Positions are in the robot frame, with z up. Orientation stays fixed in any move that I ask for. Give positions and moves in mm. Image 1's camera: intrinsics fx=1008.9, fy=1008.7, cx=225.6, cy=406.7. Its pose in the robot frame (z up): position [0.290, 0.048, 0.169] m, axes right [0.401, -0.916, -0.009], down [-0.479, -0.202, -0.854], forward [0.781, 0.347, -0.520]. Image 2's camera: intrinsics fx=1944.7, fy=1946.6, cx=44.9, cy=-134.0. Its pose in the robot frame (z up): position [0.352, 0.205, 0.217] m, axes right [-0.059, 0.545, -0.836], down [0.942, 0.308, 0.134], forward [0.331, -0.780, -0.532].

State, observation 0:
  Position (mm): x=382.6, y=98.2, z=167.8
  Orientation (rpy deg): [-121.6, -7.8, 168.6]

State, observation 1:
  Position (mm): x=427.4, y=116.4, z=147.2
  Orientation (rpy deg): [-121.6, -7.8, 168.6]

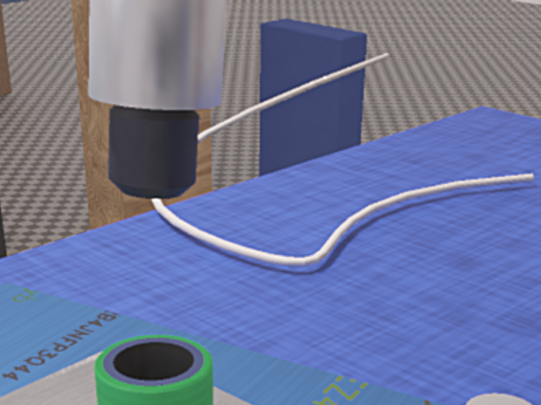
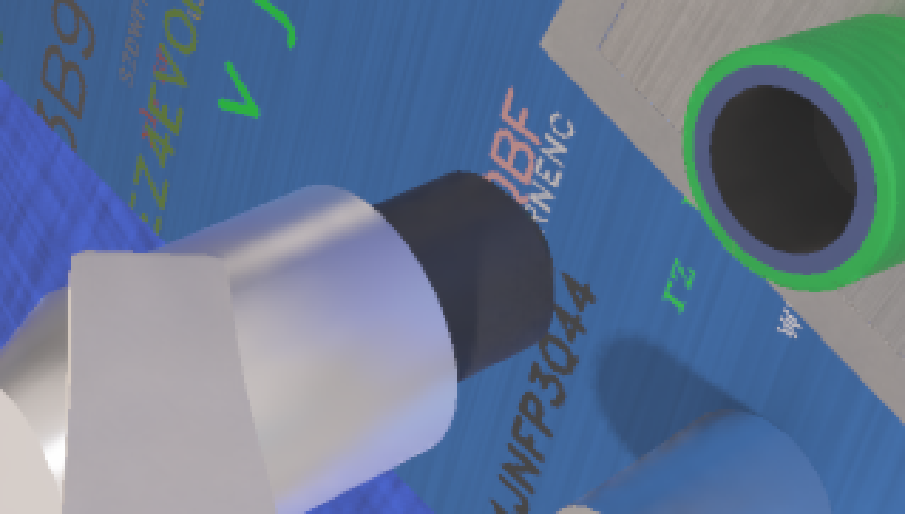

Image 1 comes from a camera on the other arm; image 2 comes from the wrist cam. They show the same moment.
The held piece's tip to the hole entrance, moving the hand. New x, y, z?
x=427.5, y=117.6, z=117.0

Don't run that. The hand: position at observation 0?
x=382.6, y=98.2, z=167.8
